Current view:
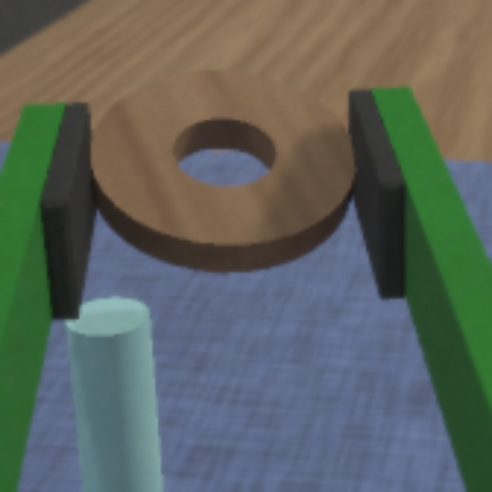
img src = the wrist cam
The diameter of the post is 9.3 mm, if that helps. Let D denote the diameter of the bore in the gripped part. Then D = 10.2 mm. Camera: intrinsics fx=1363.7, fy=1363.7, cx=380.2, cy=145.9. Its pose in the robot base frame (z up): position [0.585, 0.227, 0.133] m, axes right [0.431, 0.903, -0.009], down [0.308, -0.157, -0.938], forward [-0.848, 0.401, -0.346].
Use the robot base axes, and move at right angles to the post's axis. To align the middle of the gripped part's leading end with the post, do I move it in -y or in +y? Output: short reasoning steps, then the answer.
Move right ≈ -13.0 mm, along [0.26, 0.96, 0.00]
Move away from the camera ≈ 12.1 mm, along [-0.96, 0.26, 0.00]
y: -13.0 × 0.96 + 12.1 × 0.26 = -9.3 mm
Answer: -y
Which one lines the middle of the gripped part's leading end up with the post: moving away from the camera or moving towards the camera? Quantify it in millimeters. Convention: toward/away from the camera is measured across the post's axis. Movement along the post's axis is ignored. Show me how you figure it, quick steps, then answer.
Lower end at [222, 181], post at [107, 316]
Gap along the axis ≈ 20.0 mm
Pushed straight on, it lands at [231, 357]
Its miss has a component of 51.8 px towards the camera
Scale that way ≈ 4.29 px/mm
Offset = 51.8 / 4.29 = 12.1 mm
Answer: away, 12.1 mm
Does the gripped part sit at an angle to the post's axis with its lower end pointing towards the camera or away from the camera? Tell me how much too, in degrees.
away, 21 degrees
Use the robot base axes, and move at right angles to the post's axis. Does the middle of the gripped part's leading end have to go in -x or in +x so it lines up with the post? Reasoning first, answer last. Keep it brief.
Move right ≈ -13.0 mm, along [0.26, 0.96, 0.00]
Move away from the camera ≈ 12.1 mm, along [-0.96, 0.26, 0.00]
x: -13.0 × 0.26 + 12.1 × -0.96 = -15.0 mm
Answer: -x
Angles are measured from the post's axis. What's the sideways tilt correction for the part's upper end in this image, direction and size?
Left, 4°
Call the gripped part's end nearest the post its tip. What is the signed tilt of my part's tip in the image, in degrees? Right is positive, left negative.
-4°
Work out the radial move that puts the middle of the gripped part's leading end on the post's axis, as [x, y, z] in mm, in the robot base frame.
[-15.1, -9.4, 0.0]
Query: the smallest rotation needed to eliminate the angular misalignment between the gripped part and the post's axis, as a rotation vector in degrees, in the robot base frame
[-1, -21, 0]
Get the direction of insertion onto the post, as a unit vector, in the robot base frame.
[0.00, 0.00, -1.00]
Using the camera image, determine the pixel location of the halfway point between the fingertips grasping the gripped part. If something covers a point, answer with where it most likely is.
[222, 147]
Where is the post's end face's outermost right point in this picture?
[149, 312]
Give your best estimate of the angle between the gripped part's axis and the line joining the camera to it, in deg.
48 degrees
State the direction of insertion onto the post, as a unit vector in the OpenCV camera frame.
[0.01, 0.94, 0.35]
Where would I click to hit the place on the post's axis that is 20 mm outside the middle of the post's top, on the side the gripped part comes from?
[93, 149]
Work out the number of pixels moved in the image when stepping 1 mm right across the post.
9.1
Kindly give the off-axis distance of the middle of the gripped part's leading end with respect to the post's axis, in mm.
17.8 mm
